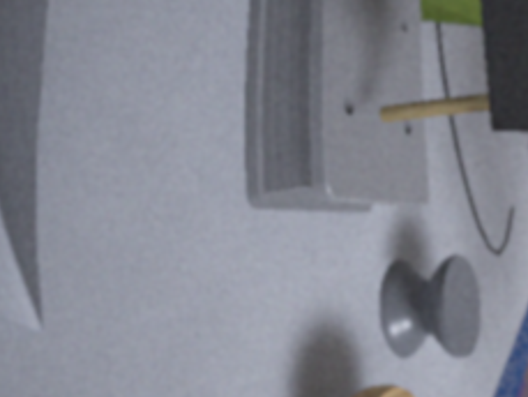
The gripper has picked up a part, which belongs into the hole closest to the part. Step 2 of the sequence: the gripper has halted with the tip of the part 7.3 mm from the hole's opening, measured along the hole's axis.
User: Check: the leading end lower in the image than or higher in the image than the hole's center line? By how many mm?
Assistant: lower, 4 mm
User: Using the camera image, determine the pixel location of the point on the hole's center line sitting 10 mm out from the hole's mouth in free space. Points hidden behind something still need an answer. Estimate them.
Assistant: (383, 98)
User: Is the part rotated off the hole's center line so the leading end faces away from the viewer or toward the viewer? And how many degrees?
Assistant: away, 1 degree
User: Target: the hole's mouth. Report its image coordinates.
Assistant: (348, 105)
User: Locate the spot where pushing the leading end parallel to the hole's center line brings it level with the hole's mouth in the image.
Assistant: (358, 119)
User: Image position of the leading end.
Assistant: (383, 114)
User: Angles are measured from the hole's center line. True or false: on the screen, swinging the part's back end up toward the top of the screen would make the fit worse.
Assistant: False
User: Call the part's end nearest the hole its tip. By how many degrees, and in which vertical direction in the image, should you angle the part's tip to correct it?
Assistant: 3° down
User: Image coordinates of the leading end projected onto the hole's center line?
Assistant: (374, 100)
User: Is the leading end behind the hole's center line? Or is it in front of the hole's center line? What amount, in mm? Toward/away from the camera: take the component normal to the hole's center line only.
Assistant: behind, 4 mm
